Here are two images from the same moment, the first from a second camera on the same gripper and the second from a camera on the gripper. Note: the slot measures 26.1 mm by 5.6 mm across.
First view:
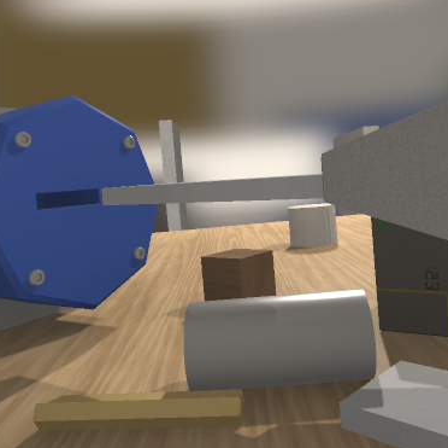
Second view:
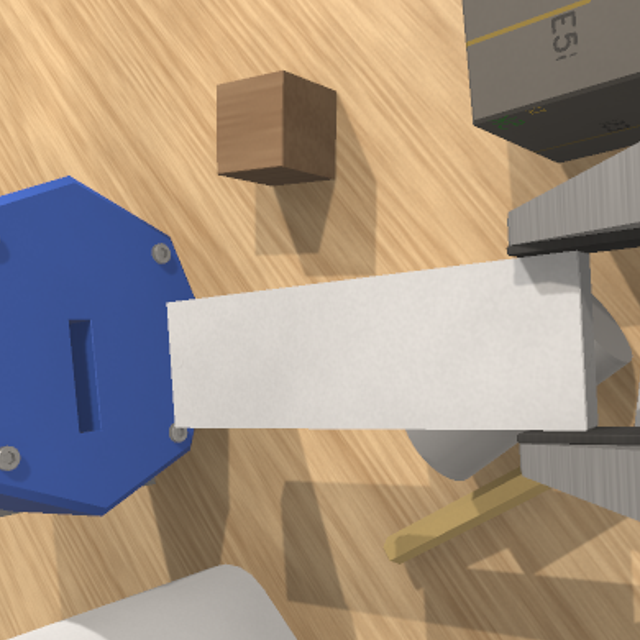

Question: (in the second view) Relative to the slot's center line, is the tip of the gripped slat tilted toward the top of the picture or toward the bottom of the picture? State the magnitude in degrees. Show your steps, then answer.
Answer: Tip at (180, 364)
50 mm back along its center line: (379, 352)
If it were straight, that would be at (376, 341)
The difference has a component of 11.7 px toward the bottom of the picture
At about 5.85 px/mm, that's 11.7 / 5.85 = 2.0 mm
Its rear end leans asin(2.0 / 50) = 2° that way, so its tip points toward the top of the picture
Answer: up, 2°
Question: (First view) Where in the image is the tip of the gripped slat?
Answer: (134, 193)
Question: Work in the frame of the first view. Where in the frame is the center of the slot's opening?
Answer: (70, 198)
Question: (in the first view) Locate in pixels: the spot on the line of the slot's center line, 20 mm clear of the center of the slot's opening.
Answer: (107, 195)
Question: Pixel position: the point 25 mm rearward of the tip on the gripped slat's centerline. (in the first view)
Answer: (192, 191)
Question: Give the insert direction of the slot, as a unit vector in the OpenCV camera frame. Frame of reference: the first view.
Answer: [-0.85, 0.05, 0.53]
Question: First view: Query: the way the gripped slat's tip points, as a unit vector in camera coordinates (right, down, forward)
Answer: [-0.83, 0.03, 0.56]
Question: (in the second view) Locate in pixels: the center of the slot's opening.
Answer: (85, 376)
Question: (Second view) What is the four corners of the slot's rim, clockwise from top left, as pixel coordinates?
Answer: (69, 320), (90, 320), (101, 430), (80, 433)
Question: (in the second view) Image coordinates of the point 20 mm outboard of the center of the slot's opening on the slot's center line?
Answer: (140, 369)
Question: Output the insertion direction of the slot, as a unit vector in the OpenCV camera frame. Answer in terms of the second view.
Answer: [-0.82, 0.07, 0.57]
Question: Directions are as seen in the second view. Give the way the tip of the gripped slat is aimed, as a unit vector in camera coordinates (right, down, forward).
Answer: [-0.83, 0.03, 0.56]
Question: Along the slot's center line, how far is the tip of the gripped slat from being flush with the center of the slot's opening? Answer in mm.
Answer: 32.8 mm
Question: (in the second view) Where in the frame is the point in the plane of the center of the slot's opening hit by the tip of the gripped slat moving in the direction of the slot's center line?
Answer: (85, 376)
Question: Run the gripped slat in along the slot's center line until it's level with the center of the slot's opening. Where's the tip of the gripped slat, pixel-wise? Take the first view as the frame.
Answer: (70, 198)
